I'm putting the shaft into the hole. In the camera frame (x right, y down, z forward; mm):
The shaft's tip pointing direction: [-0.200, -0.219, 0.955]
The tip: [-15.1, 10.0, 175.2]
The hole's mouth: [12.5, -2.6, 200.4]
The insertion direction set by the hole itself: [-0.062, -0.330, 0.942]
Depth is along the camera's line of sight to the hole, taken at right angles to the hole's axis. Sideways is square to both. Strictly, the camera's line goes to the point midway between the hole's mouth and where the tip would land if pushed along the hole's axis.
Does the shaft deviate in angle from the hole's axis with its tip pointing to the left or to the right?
Left
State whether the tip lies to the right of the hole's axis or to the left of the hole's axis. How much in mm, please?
29.5 mm left
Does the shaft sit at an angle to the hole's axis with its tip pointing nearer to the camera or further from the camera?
Further
